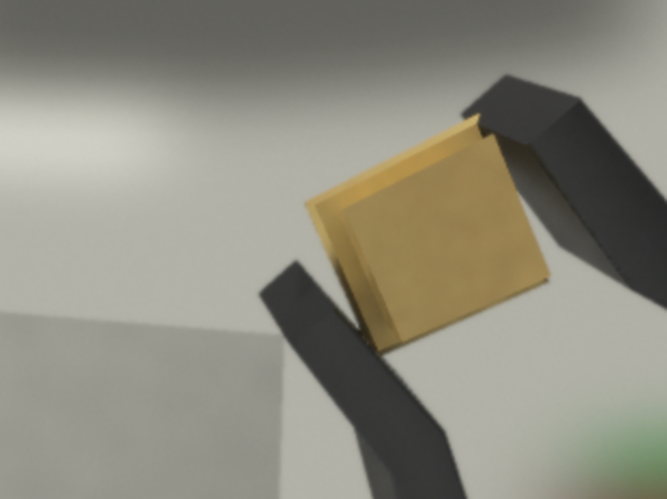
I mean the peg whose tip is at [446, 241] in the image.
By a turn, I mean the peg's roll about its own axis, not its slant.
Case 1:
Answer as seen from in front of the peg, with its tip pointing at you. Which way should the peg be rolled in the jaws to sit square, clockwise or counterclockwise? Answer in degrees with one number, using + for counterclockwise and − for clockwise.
16
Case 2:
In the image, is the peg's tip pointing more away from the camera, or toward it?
toward
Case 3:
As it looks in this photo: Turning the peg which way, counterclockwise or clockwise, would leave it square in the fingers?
counterclockwise
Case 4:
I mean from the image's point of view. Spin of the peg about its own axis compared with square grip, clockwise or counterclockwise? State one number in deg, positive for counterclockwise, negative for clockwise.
-16
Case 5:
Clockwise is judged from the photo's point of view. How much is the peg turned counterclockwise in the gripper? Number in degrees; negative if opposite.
-16
